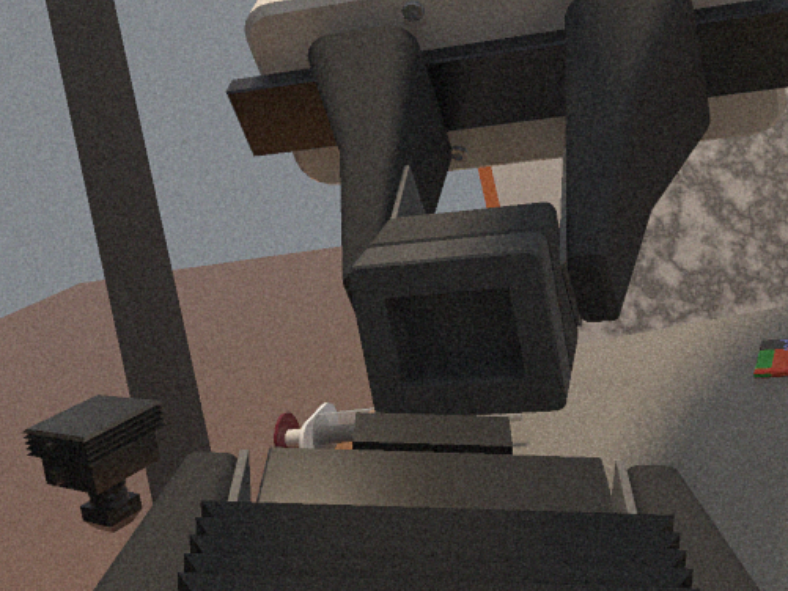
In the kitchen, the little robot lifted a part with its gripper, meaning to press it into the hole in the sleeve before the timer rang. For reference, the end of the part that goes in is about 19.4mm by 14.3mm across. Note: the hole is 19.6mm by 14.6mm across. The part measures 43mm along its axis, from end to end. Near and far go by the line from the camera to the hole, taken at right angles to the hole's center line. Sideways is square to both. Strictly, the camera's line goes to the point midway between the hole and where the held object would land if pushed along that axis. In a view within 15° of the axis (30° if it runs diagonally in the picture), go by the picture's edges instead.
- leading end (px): (430, 443)
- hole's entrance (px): (454, 338)
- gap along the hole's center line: 20.1 mm
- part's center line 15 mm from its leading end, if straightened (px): (401, 514)
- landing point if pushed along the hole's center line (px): (460, 369)
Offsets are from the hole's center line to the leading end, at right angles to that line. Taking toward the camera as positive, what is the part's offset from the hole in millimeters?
-4.2 mm
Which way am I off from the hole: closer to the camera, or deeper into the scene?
Deeper into the scene.
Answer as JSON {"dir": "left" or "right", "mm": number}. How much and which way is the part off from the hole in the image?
{"dir": "right", "mm": 2.6}
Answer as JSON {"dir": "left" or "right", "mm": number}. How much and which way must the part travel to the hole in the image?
{"dir": "left", "mm": 2.6}
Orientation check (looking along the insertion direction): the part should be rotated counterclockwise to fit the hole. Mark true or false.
True
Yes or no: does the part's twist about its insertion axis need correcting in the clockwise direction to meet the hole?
No
